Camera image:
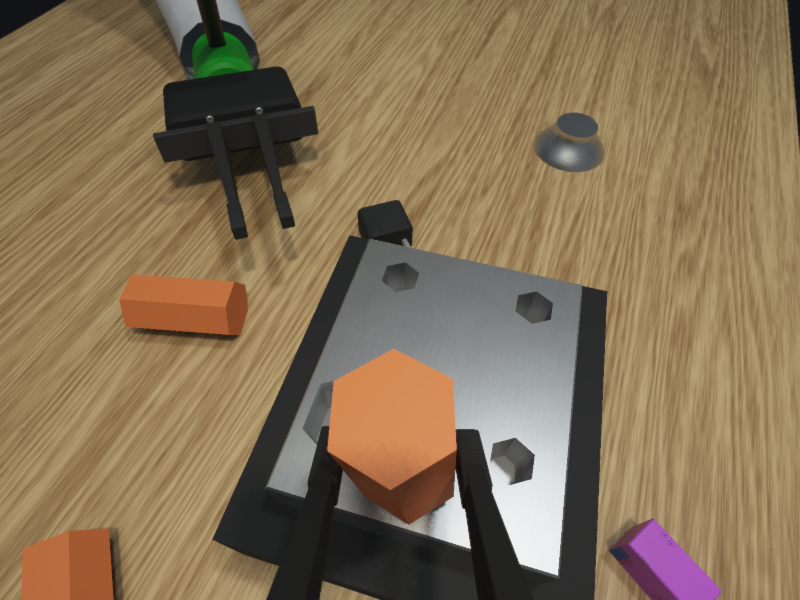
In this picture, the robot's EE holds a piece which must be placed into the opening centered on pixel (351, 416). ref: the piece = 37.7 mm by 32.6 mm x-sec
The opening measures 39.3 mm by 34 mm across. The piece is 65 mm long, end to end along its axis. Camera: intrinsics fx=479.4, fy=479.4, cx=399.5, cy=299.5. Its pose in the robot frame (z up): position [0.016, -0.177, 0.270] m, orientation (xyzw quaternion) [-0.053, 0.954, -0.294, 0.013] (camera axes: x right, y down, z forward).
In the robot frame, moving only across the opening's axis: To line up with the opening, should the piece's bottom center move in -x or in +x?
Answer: +x

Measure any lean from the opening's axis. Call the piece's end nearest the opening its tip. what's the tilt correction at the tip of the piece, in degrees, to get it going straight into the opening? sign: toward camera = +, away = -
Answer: +2°

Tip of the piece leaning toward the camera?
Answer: No

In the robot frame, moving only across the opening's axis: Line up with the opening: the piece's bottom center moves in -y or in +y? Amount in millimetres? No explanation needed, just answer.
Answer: 21.1 mm -y

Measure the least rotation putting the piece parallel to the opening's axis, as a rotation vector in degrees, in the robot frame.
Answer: [3, -5, 0]

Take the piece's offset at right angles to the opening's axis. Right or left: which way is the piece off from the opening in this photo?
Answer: It's off to the right.

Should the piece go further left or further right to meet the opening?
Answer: left

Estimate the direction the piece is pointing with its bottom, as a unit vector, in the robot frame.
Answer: [-0.09, -0.05, -0.99]

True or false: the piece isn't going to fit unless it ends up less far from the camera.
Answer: False

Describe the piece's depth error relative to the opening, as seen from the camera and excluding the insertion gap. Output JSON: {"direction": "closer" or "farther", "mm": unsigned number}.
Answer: {"direction": "closer", "mm": 26.4}

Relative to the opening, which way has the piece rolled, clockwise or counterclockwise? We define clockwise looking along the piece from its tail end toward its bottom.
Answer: counterclockwise

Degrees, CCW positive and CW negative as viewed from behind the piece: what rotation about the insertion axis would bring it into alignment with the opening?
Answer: -15°

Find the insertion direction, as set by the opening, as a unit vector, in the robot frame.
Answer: [0.00, 0.00, -1.00]

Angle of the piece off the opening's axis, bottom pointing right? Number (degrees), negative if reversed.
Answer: 6

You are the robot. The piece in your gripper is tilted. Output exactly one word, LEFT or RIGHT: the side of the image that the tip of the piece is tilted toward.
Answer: RIGHT
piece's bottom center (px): (409, 469)
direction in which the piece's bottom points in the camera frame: [0.08, 0.53, 0.85]
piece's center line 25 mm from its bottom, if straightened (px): (410, 449)
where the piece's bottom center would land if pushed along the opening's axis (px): (408, 475)
